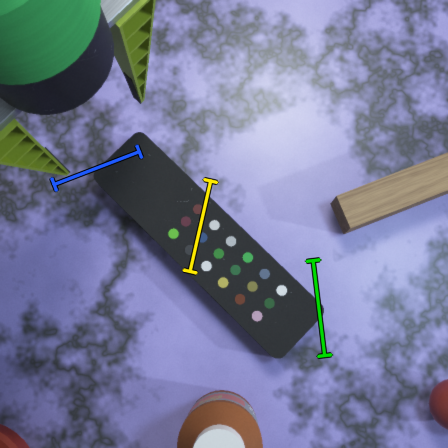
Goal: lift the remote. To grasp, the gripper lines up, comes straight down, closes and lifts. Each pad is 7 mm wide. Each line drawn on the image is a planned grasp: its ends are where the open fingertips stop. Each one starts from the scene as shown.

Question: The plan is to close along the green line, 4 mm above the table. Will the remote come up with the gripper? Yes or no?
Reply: No

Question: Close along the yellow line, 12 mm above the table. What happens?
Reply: A finger hits the remote on the way in.
